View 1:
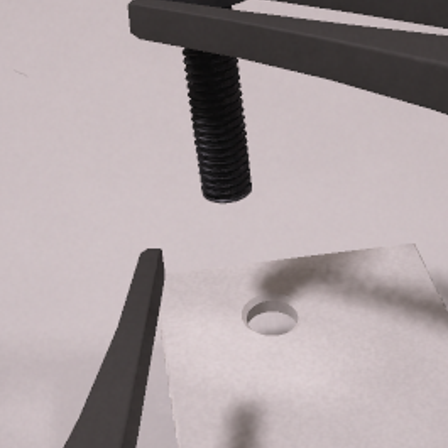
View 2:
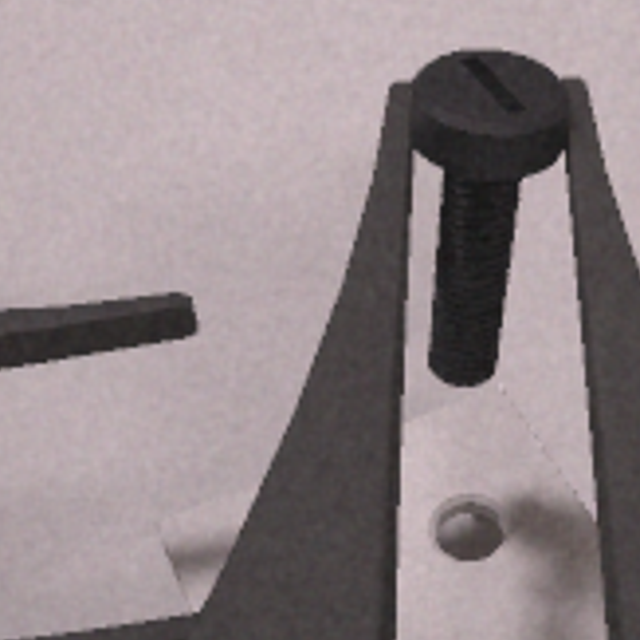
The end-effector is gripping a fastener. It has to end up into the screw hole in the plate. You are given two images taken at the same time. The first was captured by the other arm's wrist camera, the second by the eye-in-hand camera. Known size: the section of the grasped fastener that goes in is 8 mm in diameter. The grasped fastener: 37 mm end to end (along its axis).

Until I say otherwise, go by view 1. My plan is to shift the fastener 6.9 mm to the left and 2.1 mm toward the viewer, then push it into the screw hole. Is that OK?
Not yet. That move goes the wrong way. Tilt the fastener's top 5 degrees to the right and 8 degrees toward the viewer, pivoting on its leading end. Move the fastener 6.9 mm to the right and 2.1 mm toward the viewer. Then slide it straight in.
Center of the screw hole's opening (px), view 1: (272, 314)
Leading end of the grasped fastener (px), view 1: (227, 192)
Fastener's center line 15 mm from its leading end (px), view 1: (216, 101)
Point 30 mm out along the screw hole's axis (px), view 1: (272, 167)
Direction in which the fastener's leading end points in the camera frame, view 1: [0.06, 0.86, 0.51]
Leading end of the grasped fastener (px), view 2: (462, 364)
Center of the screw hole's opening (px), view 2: (469, 528)
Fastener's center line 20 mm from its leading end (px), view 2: (477, 224)
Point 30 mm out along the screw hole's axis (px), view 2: (461, 383)
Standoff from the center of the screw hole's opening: 24.0 mm
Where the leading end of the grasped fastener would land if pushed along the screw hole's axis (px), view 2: (468, 479)
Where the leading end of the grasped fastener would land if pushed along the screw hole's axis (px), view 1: (231, 306)
